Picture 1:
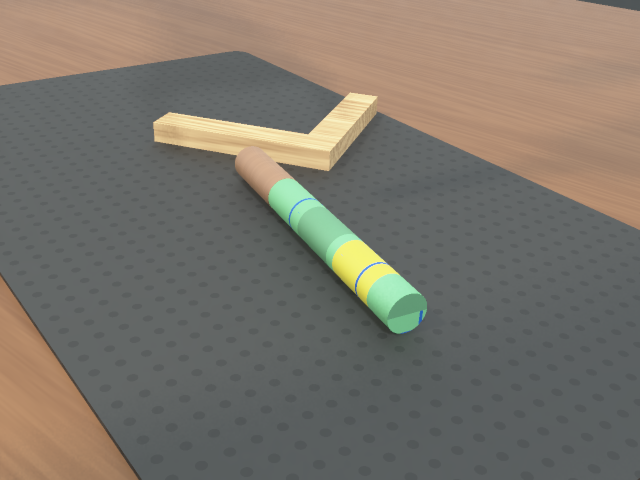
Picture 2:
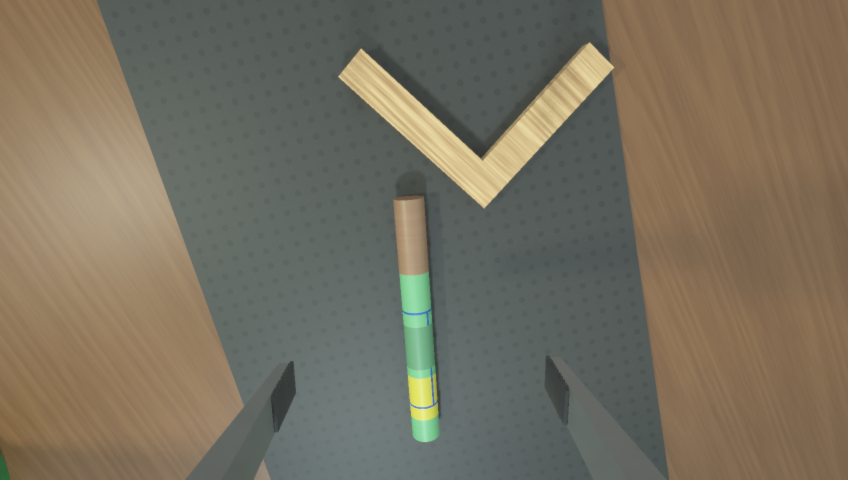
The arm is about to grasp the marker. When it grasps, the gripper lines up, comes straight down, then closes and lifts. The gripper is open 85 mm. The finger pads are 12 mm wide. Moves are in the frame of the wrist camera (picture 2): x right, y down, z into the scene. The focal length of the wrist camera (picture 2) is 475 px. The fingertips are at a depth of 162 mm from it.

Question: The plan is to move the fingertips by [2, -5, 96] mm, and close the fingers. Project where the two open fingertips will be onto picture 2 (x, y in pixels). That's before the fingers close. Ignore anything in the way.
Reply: [346, 316] and [503, 313]

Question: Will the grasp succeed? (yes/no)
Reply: no
